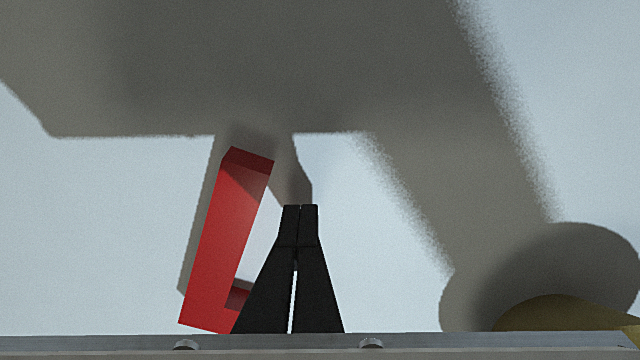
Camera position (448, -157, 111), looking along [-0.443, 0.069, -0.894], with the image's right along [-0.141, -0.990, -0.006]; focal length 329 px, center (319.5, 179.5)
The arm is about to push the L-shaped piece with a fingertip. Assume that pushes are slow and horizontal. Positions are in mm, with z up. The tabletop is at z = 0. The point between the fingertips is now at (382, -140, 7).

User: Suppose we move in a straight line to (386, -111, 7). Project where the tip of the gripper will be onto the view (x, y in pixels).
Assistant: (223, 217)

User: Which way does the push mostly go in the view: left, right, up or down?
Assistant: left

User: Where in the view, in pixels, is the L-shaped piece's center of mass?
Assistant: (227, 263)

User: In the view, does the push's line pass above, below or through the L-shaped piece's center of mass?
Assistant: Above it

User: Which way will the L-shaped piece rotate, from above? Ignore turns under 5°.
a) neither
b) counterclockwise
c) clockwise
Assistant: b

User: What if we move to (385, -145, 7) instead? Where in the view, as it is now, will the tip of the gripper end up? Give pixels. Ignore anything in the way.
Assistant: (313, 209)

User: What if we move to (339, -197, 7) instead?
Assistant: (451, 287)
